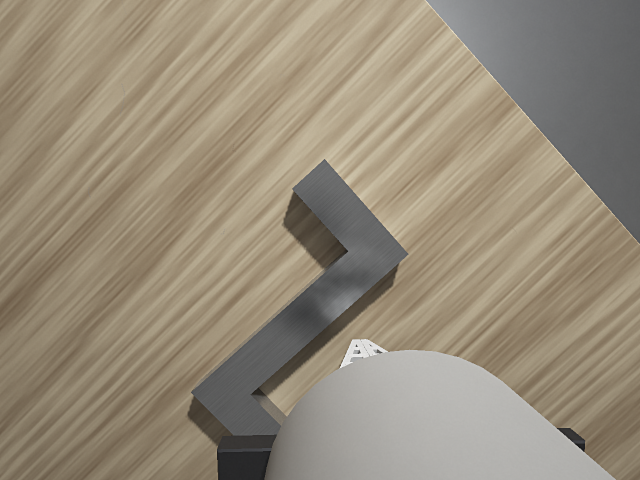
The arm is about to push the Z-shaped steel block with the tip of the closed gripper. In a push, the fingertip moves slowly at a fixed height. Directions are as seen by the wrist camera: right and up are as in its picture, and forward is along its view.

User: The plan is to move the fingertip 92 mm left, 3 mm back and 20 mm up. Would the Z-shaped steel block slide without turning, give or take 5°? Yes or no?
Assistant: No
